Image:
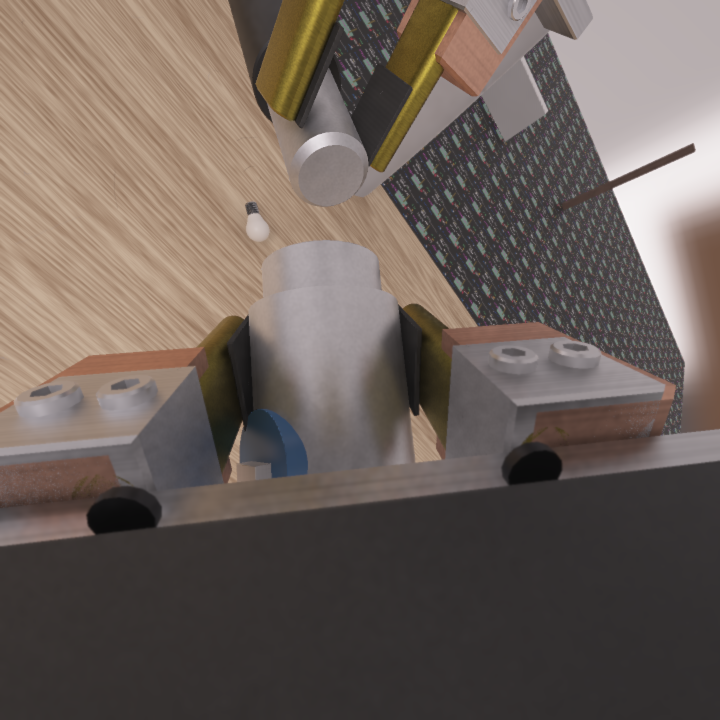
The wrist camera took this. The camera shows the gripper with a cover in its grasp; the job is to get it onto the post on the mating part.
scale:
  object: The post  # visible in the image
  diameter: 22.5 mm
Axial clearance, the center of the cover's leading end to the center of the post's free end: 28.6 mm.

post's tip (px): [331, 178]
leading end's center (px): [321, 267]
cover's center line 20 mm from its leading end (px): [327, 348]
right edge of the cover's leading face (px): [378, 260]
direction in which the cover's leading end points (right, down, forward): [-0.09, -0.99, 0.14]
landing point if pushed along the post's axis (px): [296, 186]
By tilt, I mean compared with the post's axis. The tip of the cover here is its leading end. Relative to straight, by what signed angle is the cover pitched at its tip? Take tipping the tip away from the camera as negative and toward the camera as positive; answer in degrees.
+14°
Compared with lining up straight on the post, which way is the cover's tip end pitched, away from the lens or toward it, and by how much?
Toward the lens, 14°
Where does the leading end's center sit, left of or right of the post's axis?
left
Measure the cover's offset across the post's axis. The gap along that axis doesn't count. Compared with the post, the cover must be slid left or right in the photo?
Right
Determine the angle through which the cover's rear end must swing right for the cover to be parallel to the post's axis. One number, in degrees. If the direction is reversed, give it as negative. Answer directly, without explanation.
13
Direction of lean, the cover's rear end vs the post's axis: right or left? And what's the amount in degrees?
13 deg left
